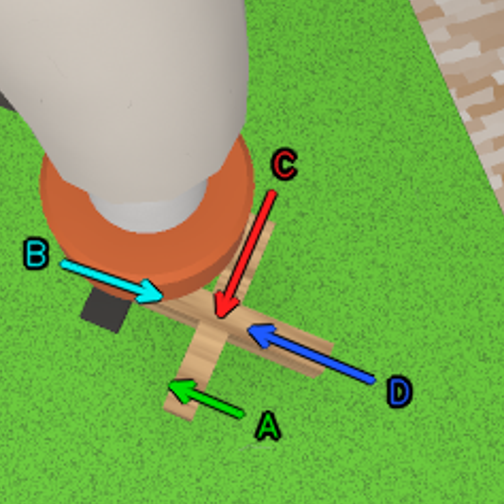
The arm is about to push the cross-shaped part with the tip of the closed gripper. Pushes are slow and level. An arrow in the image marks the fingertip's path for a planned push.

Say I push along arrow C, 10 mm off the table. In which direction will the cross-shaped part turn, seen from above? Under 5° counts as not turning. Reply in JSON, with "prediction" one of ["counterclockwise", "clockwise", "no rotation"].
{"prediction": "no rotation"}
